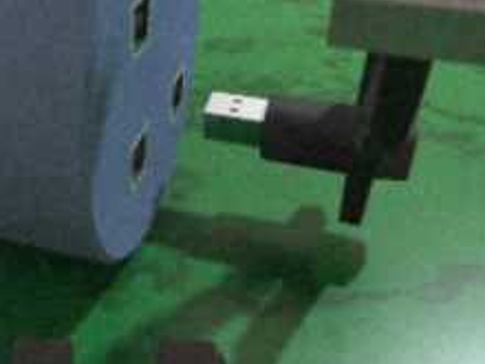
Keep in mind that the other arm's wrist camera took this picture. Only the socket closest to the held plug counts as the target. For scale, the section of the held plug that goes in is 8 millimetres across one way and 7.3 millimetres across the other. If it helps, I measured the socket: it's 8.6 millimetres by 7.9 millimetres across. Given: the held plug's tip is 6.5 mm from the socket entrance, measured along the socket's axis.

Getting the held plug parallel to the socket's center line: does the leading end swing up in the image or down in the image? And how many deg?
0°

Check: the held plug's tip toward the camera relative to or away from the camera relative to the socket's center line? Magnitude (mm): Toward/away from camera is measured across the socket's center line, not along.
1.8 mm away

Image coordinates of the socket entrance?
[177, 95]

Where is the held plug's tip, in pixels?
[206, 116]

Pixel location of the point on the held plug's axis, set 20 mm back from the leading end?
[306, 132]

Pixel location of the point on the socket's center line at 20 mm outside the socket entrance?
[275, 110]

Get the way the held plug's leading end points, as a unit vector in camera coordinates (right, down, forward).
[-0.95, -0.16, 0.27]

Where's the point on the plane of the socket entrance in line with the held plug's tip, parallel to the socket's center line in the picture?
[176, 111]

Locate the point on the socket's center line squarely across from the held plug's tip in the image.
[208, 100]
